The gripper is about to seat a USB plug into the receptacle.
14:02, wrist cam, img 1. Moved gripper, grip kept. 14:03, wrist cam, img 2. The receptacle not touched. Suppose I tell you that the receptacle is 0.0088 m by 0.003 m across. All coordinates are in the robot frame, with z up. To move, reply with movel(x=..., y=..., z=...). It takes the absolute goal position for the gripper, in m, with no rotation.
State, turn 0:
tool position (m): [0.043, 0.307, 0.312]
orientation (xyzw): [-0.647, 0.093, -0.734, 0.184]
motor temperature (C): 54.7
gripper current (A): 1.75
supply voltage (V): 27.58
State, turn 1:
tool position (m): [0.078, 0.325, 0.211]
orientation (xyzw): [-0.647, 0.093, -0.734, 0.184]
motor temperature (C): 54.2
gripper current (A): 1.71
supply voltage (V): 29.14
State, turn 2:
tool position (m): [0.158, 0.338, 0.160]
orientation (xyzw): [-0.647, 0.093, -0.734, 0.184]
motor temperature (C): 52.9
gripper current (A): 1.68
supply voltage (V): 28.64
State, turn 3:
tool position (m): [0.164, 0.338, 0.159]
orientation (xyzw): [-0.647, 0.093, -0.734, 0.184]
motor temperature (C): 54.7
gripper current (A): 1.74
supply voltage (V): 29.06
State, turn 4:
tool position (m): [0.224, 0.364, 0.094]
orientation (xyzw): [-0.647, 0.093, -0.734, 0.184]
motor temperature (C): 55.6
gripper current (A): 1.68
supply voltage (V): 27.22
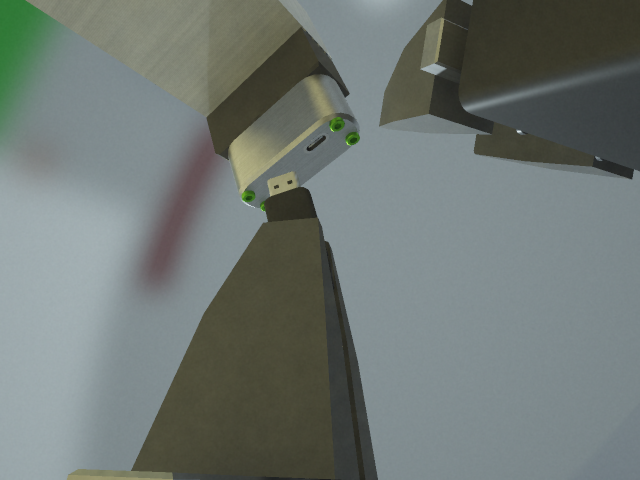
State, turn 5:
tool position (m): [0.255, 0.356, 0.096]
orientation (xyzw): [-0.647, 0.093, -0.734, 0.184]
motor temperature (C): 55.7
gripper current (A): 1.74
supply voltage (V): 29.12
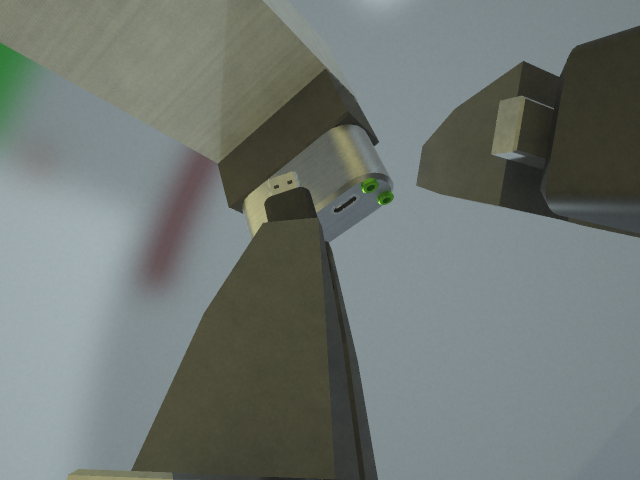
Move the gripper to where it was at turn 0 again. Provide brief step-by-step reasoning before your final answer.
Now at [0.255, 0.356, 0.096]
Move by [-0.212, -0.049, 0.216]
x: 0.255 - 0.212 = 0.043
y: 0.356 - 0.049 = 0.307
z: 0.096 + 0.216 = 0.312
Answer: movel(x=0.043, y=0.307, z=0.312)
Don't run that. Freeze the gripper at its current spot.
movel(x=0.255, y=0.356, z=0.096)
